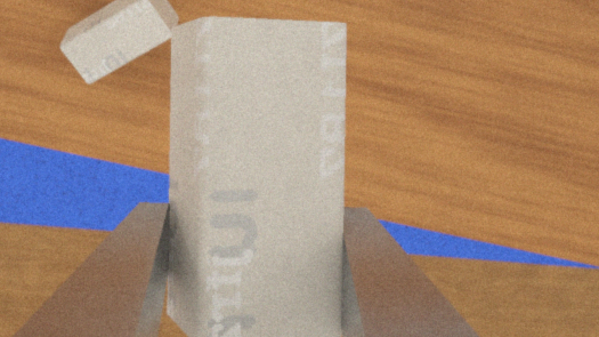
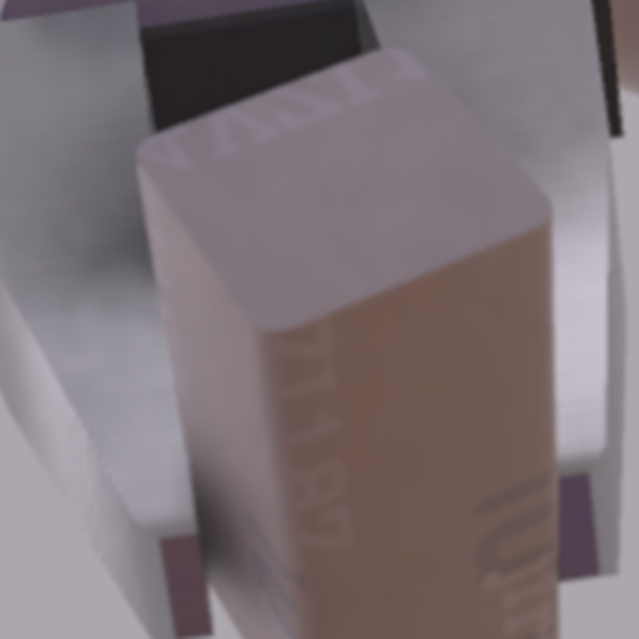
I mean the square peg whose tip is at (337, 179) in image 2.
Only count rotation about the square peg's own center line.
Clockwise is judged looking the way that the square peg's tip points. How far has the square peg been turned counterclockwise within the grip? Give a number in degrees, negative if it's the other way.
-19

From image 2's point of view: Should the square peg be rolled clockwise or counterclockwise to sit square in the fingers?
clockwise

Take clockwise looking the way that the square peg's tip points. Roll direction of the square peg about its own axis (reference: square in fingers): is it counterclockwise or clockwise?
clockwise

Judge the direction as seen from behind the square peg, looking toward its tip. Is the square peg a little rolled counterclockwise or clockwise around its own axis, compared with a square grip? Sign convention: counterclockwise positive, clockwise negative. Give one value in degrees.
-19
